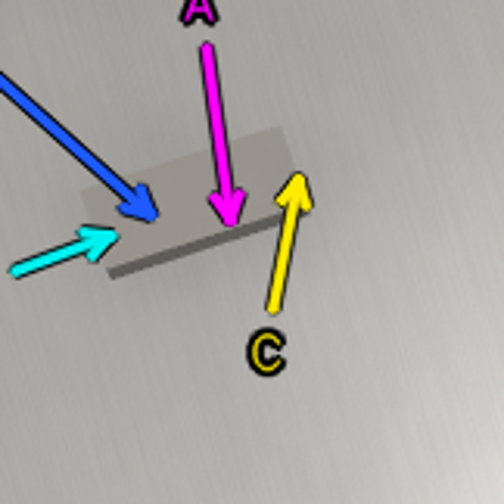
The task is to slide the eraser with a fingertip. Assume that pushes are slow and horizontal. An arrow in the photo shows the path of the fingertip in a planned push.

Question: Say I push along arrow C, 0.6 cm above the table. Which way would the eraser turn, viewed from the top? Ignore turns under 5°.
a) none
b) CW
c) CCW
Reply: c
